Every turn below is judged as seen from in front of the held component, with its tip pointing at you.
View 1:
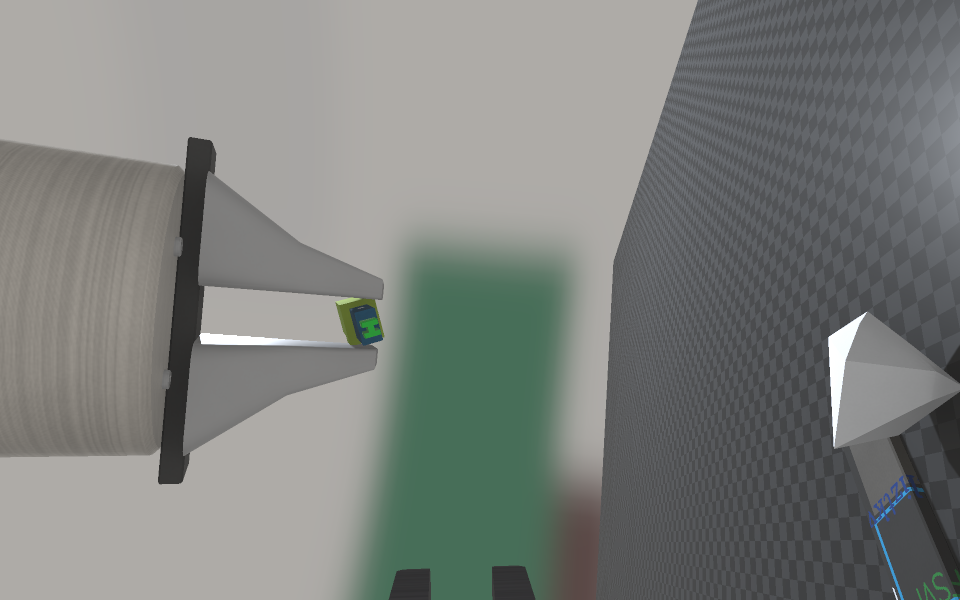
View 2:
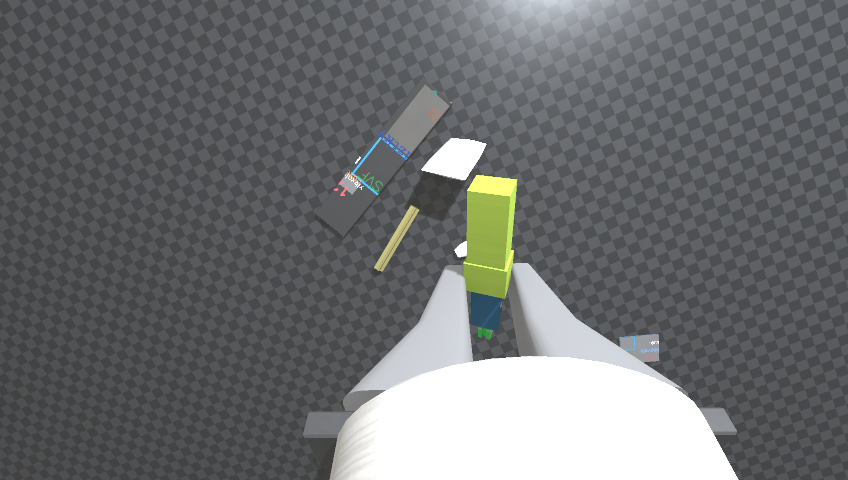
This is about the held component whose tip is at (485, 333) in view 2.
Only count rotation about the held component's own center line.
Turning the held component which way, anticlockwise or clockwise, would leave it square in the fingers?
clockwise
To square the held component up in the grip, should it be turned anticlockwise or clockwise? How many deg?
clockwise, 19.8°
